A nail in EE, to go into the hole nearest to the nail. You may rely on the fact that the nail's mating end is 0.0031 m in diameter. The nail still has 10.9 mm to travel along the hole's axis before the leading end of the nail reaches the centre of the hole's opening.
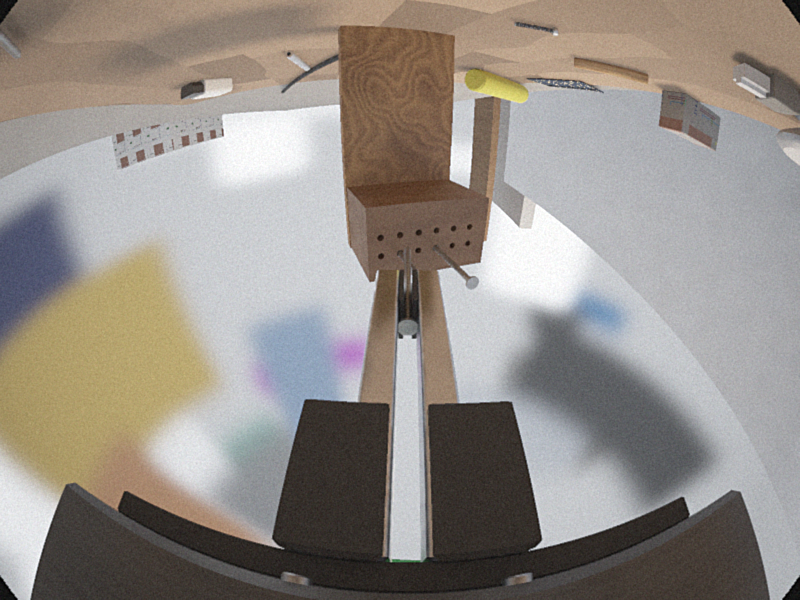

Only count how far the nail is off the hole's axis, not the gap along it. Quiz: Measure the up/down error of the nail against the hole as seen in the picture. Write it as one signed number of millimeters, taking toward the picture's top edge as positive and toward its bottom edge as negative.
-1.7 mm

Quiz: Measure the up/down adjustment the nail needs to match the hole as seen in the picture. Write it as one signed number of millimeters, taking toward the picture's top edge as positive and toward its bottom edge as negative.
+1.7 mm

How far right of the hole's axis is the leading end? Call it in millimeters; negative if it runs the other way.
0.0

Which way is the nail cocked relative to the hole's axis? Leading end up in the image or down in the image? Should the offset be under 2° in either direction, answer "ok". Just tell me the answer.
ok

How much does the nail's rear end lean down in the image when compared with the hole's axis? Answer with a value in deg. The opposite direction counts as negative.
0.9

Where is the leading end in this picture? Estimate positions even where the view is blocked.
(407, 246)

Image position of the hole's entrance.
(400, 235)

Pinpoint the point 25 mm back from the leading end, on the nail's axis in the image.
(407, 271)

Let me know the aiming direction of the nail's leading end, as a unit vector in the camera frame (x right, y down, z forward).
[0.02, -0.58, 0.81]

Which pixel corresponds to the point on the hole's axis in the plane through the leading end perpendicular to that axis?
(407, 243)

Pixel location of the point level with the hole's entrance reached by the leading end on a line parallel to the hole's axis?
(400, 238)

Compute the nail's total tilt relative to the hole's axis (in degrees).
20.9
